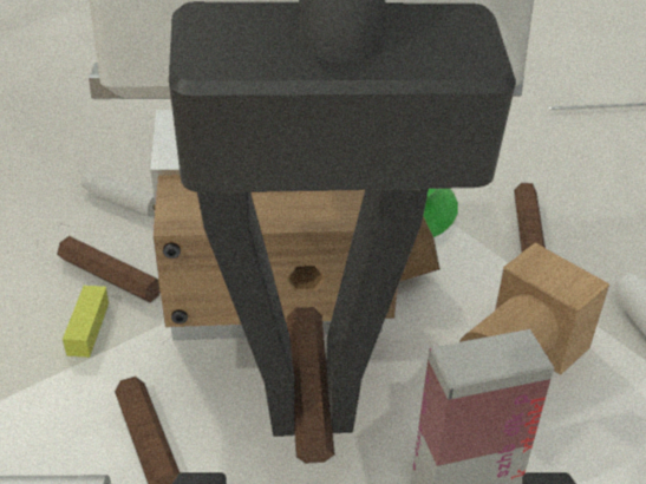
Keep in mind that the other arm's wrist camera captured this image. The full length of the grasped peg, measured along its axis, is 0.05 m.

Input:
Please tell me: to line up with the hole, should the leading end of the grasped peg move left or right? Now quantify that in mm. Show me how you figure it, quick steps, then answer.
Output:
Tip at (304, 316), hole at (305, 278)
Gap along the axis ≈ 19.9 mm
Pushed straight in, it lands at (300, 276)
Its miss has a component of 5.1 px left
Scale that way ≈ 2.93 px/mm
Offset = 5.1 / 2.93 = 1.7 mm
Final answer: Right, 1.7 mm

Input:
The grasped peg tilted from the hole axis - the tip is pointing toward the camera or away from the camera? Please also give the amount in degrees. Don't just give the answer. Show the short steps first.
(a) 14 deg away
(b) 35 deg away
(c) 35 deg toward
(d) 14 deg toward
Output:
Tip at (304, 316)
30 mm back along its center line: (310, 397)
If it were straight, that would be at (310, 383)
The difference has a component of 16.3 px away from the camera
At about 2.2 px/mm, that's 16.3 / 2.2 = 7.4 mm
Its back end leans asin(7.4 / 30) = 14° that way, so its tip points toward the camera
Final answer: d
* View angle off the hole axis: 41 deg
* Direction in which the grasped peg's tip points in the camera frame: [-0.11, -0.84, 0.53]
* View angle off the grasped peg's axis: 57 deg
